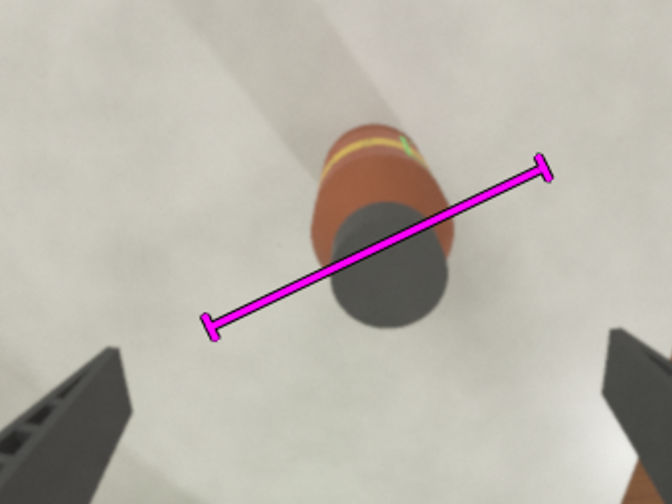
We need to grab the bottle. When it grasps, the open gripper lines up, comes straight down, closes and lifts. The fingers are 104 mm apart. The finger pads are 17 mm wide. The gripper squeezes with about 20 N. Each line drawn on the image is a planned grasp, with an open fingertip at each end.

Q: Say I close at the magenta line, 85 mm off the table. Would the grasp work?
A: Yes.
